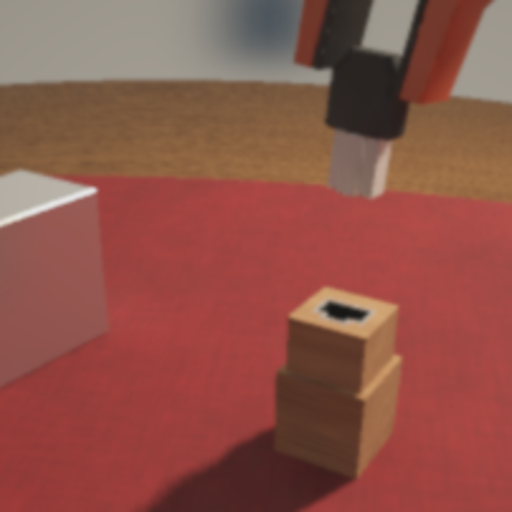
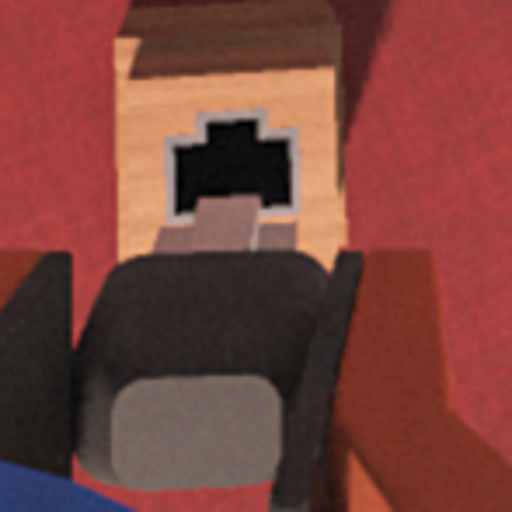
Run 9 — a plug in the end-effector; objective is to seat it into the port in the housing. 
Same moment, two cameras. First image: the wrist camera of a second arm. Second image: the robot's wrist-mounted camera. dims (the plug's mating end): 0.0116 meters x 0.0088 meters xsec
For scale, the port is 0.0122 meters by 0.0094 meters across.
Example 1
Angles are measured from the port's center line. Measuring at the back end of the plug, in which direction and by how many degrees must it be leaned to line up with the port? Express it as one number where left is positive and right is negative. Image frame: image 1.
+4°

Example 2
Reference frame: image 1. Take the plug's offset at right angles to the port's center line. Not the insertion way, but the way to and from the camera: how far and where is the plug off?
0.7 mm too close to the camera

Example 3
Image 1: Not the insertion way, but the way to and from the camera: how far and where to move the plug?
0.7 mm farther from the camera
